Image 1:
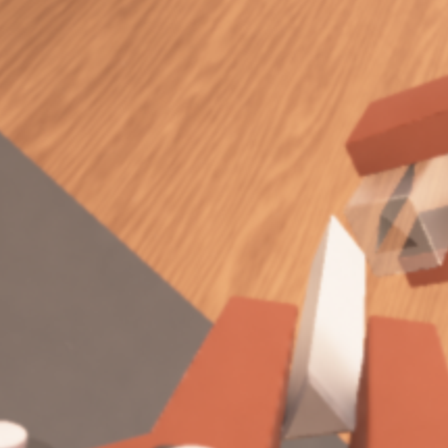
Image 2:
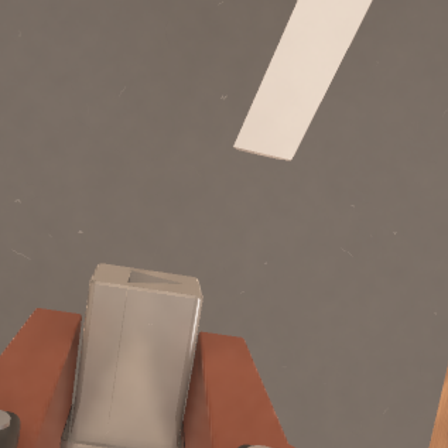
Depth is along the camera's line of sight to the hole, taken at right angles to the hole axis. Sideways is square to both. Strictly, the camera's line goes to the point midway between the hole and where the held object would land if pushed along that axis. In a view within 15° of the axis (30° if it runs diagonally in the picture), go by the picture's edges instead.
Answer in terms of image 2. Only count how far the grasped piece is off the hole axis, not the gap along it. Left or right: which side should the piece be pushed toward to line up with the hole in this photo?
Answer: left
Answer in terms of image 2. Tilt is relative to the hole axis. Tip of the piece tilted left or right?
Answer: Left
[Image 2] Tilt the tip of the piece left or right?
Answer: Right
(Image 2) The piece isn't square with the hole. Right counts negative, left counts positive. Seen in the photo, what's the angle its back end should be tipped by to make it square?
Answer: 13°
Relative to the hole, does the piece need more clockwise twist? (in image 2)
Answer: No.
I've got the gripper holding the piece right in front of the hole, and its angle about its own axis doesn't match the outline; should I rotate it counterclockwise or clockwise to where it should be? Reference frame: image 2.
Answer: Rotate it 14° counterclockwise.
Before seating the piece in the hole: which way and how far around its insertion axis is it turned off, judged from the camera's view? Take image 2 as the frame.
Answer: clockwise 14°
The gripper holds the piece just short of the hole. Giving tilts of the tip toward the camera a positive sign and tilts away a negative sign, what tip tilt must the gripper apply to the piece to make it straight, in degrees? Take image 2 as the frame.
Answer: +25°
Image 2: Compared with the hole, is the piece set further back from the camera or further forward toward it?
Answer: Further forward
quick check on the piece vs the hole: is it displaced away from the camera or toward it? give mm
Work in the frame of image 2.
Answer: toward the camera, 1.7 mm
